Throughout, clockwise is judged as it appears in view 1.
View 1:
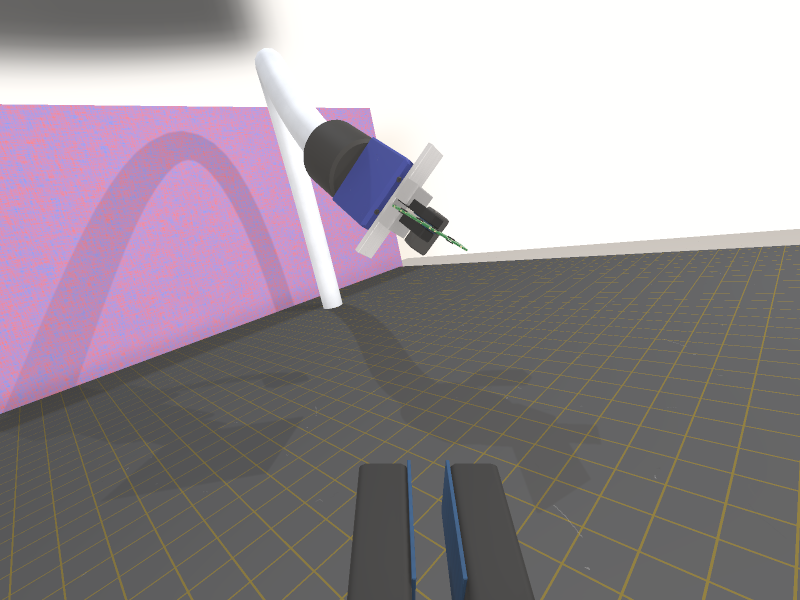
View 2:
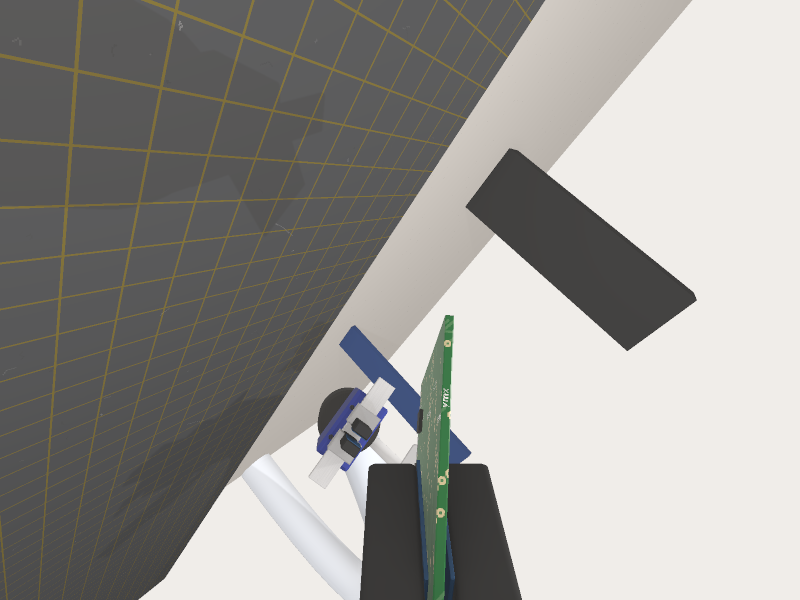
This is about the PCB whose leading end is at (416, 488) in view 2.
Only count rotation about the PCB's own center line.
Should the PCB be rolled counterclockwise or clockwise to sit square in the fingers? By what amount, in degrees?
clockwise, 5°
